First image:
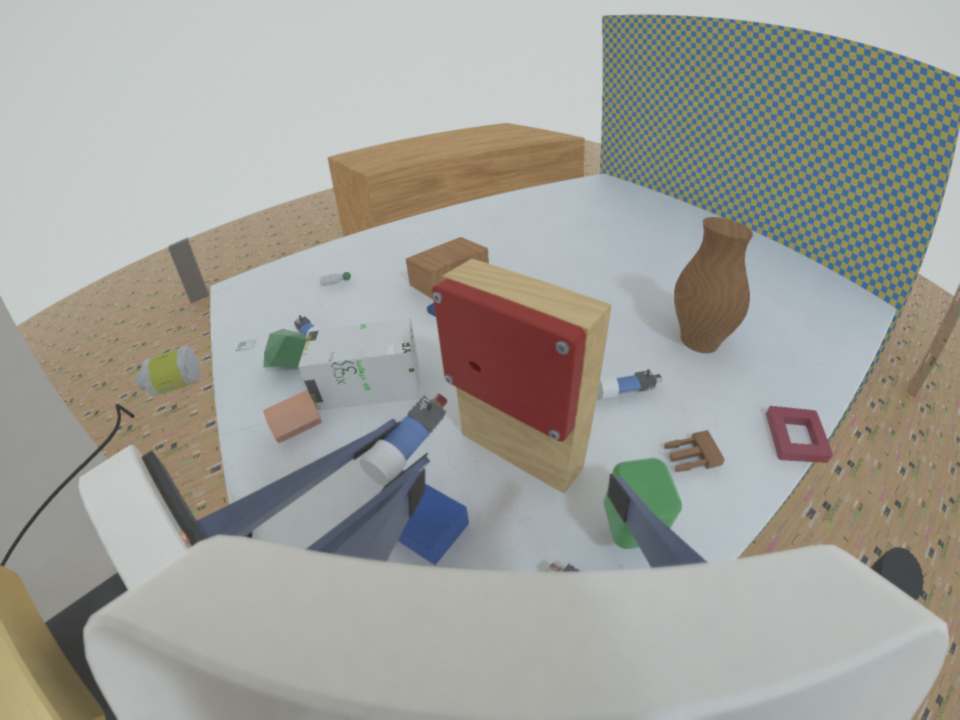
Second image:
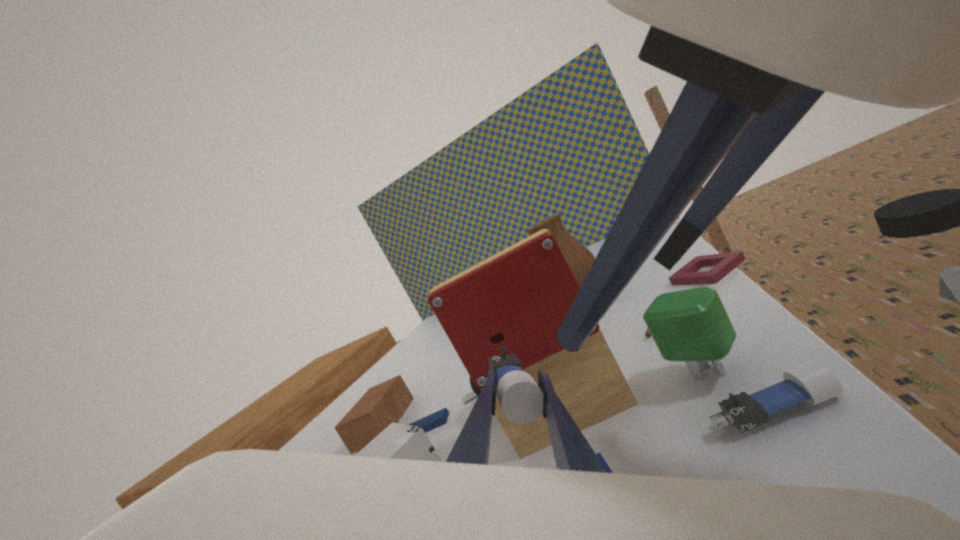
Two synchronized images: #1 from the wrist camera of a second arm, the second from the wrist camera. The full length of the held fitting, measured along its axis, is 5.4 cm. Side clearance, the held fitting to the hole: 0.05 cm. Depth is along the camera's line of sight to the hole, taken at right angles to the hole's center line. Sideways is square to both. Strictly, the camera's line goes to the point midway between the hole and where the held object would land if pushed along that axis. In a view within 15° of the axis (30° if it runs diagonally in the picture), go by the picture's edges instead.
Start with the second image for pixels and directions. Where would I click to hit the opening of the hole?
[497, 339]
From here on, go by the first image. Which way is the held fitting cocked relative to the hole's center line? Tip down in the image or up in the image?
Up
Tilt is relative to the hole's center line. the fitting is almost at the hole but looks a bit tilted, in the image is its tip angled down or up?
its tip is angled up.
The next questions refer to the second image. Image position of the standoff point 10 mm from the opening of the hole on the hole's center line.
[497, 344]
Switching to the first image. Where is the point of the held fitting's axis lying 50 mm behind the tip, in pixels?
[379, 466]
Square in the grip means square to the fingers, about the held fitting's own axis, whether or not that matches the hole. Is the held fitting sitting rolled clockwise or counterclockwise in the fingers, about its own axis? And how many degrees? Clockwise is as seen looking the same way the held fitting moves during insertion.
Counterclockwise, 7 deg
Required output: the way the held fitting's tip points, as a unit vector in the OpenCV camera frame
[0.51, -0.56, 0.65]
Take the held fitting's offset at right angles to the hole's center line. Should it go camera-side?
Yes.
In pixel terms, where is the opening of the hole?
[474, 366]
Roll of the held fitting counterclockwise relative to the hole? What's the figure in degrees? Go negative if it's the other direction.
-22
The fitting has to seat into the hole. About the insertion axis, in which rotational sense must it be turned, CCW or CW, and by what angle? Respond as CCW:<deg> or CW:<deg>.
CCW:22
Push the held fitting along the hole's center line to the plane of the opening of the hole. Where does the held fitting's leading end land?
[474, 370]
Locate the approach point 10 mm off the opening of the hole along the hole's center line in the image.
[462, 377]
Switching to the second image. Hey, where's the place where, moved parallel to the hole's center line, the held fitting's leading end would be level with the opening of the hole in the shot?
[499, 342]
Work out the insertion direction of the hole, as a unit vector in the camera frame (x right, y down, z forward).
[0.03, -0.14, 0.99]
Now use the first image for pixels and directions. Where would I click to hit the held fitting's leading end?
[441, 398]
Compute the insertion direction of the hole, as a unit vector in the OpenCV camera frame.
[0.64, -0.52, 0.57]
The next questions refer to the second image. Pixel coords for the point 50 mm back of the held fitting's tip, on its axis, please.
[520, 398]
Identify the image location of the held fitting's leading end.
[500, 359]
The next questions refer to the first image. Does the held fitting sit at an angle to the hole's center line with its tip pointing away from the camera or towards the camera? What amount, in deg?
Away, 6 deg
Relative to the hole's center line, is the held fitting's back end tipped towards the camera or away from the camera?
Towards
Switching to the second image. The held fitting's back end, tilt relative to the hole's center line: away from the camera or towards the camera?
Towards
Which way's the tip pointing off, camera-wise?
Away from the camera.
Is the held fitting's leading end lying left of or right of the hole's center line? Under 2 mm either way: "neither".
neither
